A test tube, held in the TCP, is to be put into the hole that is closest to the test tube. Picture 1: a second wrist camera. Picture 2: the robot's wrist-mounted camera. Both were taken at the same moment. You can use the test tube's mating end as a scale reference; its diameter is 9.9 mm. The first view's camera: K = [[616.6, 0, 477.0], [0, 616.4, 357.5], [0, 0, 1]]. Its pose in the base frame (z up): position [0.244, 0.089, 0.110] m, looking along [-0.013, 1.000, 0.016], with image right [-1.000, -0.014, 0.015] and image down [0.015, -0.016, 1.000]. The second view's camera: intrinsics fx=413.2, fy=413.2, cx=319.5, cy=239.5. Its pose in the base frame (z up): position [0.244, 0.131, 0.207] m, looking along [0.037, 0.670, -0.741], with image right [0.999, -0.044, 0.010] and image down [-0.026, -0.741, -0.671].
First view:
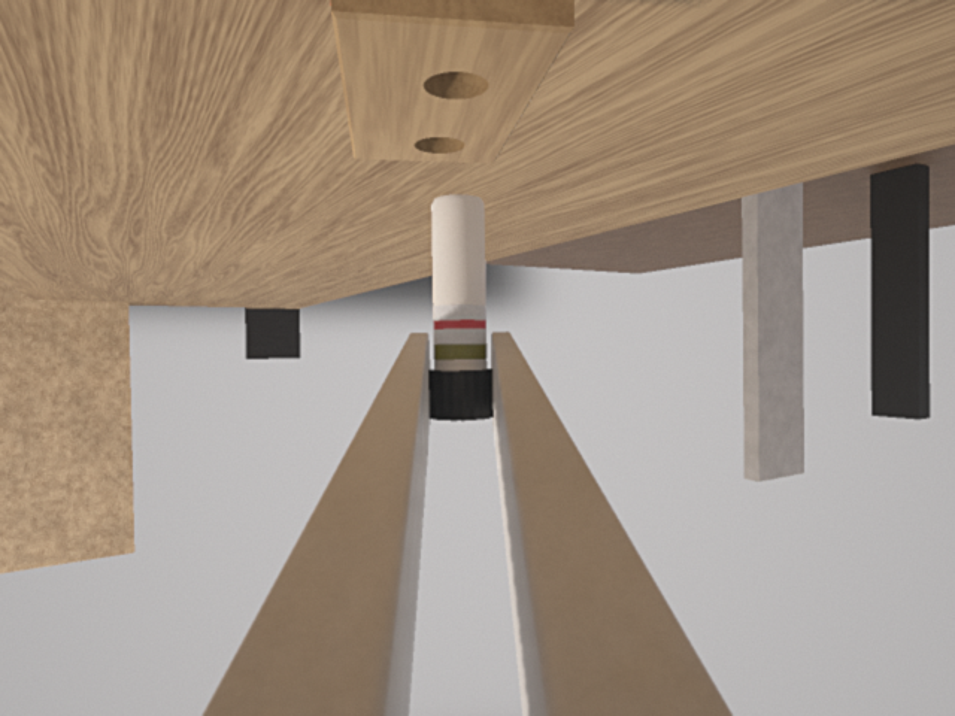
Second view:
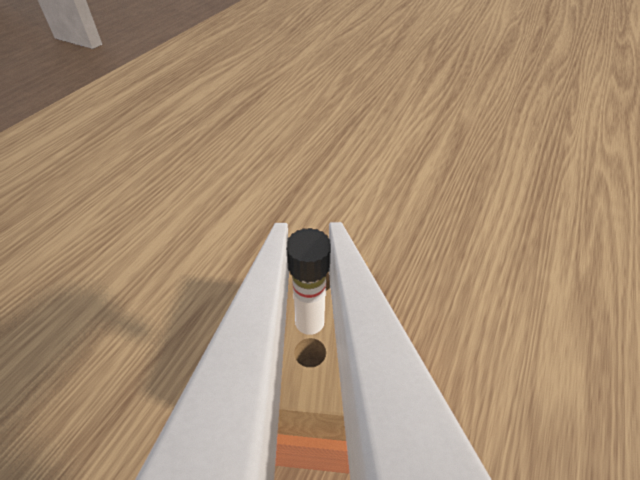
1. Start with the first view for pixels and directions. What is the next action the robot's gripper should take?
It's lined up and straight, so push it straight in.

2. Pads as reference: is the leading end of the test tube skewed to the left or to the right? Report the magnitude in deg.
0.0 degrees
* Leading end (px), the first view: [457, 200]
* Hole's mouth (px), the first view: [456, 86]
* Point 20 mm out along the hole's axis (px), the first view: [457, 193]
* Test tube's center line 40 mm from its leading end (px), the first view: [461, 413]
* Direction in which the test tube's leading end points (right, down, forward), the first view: [-0.02, -1.00, -0.02]
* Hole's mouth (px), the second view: [310, 352]
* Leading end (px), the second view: [309, 323]
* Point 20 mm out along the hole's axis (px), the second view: [309, 325]
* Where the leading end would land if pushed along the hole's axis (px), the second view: [310, 352]
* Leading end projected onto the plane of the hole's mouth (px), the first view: [456, 86]
